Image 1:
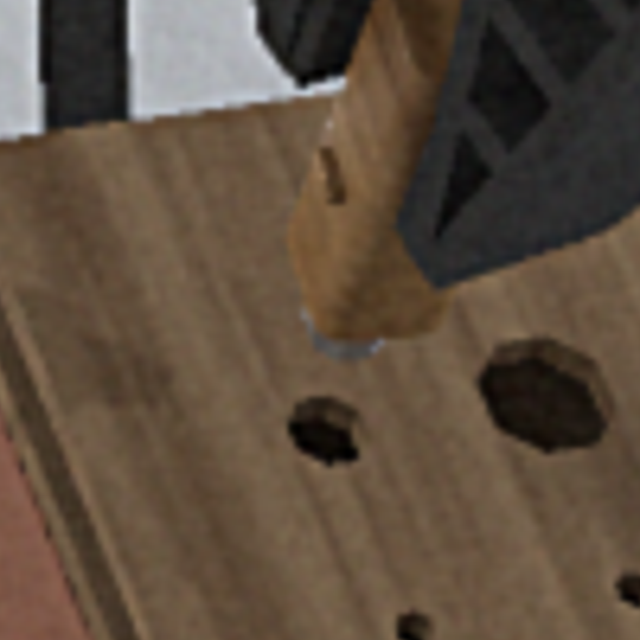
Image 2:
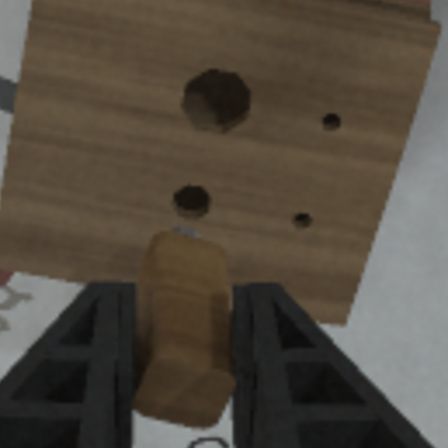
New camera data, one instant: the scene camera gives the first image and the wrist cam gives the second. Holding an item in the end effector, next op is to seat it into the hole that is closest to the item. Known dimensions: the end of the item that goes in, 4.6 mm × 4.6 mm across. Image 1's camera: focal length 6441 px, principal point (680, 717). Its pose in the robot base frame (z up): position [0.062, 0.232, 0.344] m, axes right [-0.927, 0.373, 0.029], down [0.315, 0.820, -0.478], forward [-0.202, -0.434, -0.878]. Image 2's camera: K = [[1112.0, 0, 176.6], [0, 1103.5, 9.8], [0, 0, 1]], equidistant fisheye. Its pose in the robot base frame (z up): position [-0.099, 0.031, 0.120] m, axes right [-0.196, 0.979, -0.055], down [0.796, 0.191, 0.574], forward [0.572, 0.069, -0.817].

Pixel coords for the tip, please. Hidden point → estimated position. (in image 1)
(340, 337)
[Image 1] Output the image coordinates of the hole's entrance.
(328, 430)
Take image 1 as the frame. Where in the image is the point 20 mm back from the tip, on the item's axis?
(425, 124)
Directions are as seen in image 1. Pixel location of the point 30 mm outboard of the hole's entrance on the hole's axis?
(460, 112)
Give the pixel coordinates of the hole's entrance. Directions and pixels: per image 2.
(191, 202)
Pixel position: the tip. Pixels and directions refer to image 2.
(181, 238)
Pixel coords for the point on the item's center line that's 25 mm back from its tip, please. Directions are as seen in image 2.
(183, 367)
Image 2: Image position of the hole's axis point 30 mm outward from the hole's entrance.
(195, 343)
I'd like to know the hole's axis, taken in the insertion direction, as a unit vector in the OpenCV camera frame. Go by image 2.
[0.00, -0.33, 0.94]
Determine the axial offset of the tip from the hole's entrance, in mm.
7.8 mm
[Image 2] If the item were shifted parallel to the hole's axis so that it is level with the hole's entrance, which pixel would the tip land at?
(181, 206)
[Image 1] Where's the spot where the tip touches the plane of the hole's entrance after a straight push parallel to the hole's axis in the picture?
(308, 416)
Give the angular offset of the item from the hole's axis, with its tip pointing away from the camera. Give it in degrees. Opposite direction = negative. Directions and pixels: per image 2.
-1
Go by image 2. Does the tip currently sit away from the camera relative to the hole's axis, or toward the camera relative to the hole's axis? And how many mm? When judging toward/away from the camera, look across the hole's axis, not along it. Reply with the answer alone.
Away, 0.6 mm
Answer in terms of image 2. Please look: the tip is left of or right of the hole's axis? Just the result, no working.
Left
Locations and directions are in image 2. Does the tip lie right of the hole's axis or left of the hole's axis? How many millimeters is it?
Left, 1.3 mm
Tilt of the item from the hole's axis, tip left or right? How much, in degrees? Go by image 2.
0 degrees
